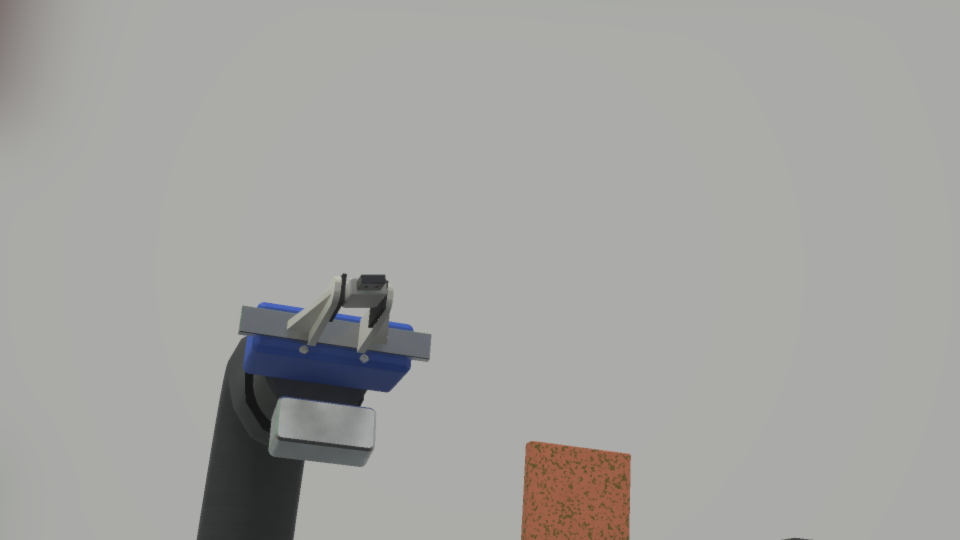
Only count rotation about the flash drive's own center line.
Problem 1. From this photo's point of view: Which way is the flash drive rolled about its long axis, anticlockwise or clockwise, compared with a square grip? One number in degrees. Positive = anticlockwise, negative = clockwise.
+9.9

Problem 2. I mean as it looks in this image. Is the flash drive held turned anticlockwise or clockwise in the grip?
Anticlockwise
